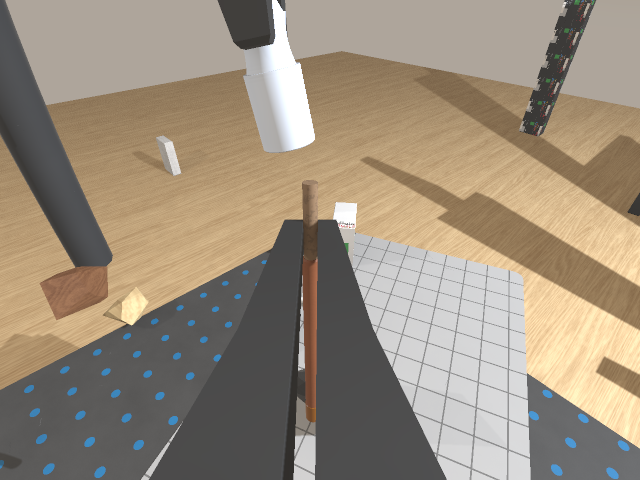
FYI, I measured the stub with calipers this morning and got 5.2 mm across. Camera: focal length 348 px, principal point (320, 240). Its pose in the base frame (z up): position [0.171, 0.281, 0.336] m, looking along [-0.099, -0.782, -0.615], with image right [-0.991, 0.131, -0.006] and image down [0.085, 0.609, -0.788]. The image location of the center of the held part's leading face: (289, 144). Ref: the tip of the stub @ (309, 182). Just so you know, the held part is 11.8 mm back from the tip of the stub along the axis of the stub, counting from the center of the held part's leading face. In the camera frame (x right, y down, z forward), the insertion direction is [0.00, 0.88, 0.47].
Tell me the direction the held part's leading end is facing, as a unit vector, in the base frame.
[-0.17, 0.14, -0.98]
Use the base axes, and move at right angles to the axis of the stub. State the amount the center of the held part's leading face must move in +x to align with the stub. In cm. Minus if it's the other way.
-0.60
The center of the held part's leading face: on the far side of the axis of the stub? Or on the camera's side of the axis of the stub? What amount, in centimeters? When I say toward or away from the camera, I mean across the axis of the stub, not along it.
0.32 cm to the far side
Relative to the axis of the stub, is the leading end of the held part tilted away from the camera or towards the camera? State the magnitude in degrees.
3 degrees away
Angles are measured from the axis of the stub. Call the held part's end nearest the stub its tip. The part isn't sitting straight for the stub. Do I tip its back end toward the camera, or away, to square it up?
Away
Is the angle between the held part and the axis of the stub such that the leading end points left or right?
right
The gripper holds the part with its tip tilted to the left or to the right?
The tip is tilted to the right.
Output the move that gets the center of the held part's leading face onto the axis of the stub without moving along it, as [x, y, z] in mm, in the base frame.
[-6.0, 3.6, 0.5]
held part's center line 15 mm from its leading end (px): (277, 95)
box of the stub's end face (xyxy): [302, 179, 317, 184]
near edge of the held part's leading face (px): (289, 151)
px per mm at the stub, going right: 3.0
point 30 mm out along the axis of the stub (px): (308, 82)
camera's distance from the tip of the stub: 11.7 cm
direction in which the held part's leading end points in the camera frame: [0.19, 0.84, 0.51]
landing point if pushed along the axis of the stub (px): (291, 179)
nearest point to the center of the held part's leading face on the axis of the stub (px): (309, 146)
